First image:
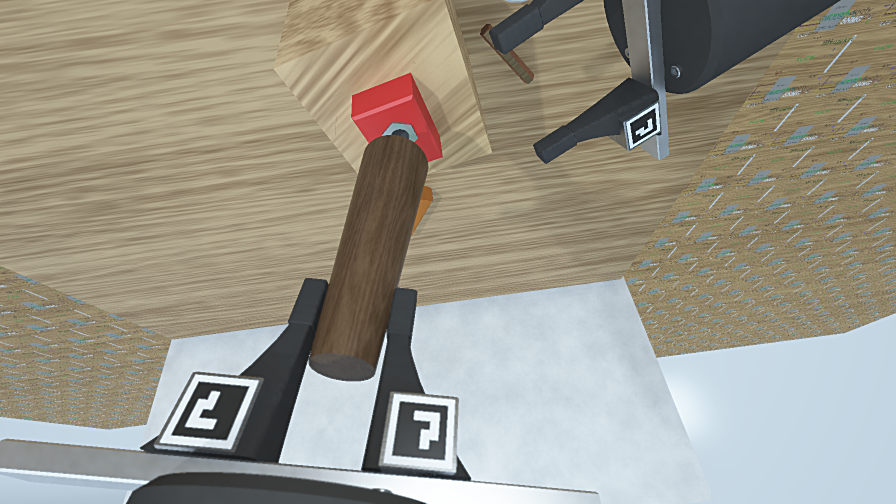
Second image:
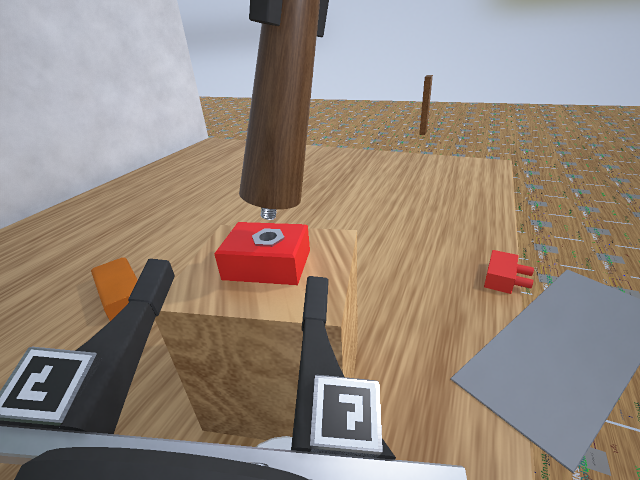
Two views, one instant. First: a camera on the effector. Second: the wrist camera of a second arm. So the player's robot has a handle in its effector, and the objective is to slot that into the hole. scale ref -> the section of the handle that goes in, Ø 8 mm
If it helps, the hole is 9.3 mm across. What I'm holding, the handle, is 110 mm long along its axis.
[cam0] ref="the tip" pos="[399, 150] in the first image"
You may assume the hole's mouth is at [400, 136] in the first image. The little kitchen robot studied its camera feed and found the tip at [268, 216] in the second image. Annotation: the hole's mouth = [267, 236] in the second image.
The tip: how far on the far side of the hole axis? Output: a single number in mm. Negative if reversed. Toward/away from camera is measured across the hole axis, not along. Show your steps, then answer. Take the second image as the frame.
The second image: tip at [268, 216], hole at [267, 236]
The first image: tip at [399, 150], hole at [400, 136]
Let g be the gap along the axis, d the offset away from the second image's camera, and s the offset to the right in the second image
s ≈ 1.6 mm
In the second image it looks 9.8 mm out along the axis: 0.86 g + 0.51 d = 9.8
In the first image it looks -0.8 mm across the axis (right is positive): -0.72 d - 0.69 s = -0.8
Solving: g = 11.6 mm, d = -0.4 mm
Answer: -0.4
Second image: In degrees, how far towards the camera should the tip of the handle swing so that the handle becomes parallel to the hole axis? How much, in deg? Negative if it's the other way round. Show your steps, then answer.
If it were straight, the handle would be seen about 63° from end-on
It's seen about 64° from end-on
Its rear end leans 64 - 63 = 1° farther from the camera, so its tip points closer to the camera
Answer: -1
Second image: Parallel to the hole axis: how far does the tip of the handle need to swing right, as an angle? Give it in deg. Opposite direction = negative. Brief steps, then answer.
Tip at [268, 216]
50 mm back along its center line: [279, 115]
If it were straight, that would be at [252, 115]
The difference has a component of 27.2 px right
At about 2.29 px/mm, that's 27.2 / 2.29 = 11.9 mm
Its rear end leans asin(11.9 / 50) = 14° that way, so its tip points left
Answer: 14
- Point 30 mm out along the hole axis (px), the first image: [402, 180]
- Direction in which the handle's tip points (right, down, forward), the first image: [0.06, -0.75, 0.66]
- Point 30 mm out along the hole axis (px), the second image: [259, 183]
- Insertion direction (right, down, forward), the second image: [0.06, 0.85, 0.53]
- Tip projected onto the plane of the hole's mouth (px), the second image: [271, 236]
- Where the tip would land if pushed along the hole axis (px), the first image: [398, 134]
